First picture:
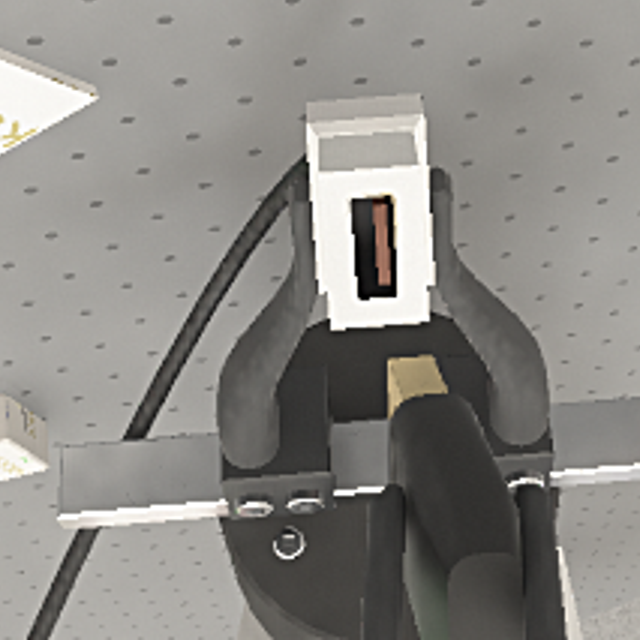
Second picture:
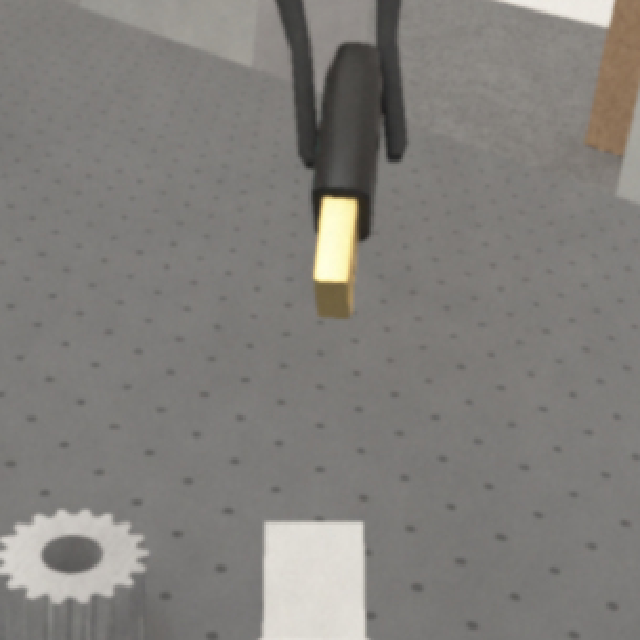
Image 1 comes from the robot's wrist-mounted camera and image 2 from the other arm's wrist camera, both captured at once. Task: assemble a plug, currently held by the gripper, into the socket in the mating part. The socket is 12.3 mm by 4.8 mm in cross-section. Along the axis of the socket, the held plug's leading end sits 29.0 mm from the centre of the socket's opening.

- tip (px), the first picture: (411, 414)
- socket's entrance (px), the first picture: (374, 248)
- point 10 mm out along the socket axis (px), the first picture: (377, 283)
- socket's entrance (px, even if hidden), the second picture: (314, 536)
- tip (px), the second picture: (332, 301)
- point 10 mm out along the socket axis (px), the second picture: (314, 456)
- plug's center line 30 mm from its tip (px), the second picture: (353, 105)
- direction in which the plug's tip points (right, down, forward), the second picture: [-0.11, 0.90, -0.41]
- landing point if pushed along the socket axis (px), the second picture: (333, 528)
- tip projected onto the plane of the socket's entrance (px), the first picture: (397, 293)
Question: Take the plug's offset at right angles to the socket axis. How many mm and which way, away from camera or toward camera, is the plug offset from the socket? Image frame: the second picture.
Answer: 5.7 mm toward the camera.
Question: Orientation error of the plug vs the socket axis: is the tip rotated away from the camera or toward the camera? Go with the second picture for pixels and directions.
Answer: toward
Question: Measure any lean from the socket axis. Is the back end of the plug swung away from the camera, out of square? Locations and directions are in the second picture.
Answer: Yes
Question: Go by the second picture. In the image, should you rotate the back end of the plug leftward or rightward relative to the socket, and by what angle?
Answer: Leftward, 6°
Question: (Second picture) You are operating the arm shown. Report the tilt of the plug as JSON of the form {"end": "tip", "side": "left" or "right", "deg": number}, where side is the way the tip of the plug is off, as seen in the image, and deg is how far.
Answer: {"end": "tip", "side": "left", "deg": 6}
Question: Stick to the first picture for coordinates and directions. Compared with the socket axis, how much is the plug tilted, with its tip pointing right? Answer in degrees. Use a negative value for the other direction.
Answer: -6
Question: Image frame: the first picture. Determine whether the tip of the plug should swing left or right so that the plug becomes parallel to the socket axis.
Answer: right
